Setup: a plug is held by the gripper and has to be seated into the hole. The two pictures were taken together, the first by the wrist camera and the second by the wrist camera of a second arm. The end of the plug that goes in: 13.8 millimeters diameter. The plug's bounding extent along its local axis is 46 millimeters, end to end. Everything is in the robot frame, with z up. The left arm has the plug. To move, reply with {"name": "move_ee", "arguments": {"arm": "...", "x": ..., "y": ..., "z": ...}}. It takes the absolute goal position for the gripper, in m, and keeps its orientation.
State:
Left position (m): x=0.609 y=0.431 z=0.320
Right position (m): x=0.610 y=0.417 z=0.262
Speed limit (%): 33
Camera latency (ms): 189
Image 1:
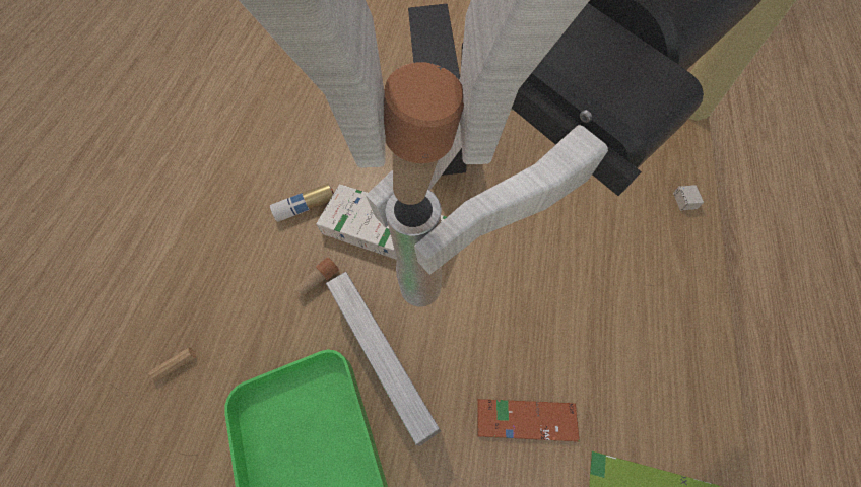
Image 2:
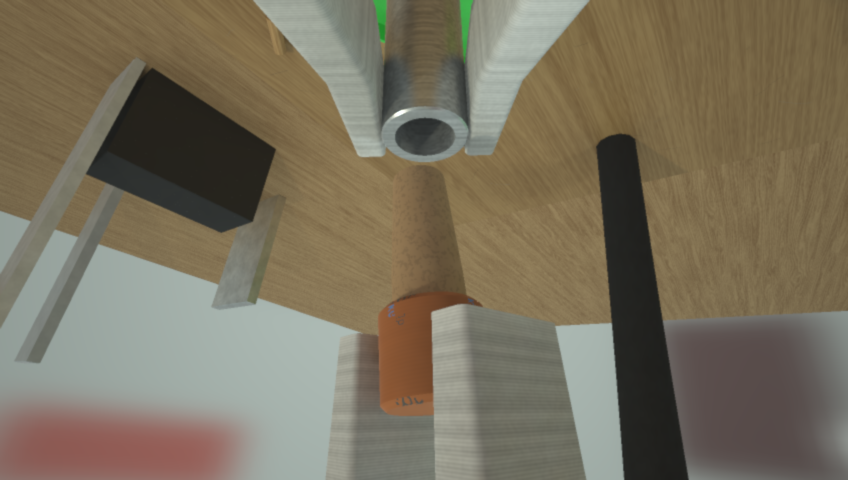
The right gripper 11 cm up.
{"name": "move_ee", "arguments": {"arm": "right", "x": 0.610, "y": 0.417, "z": 0.372}}
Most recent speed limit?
33%
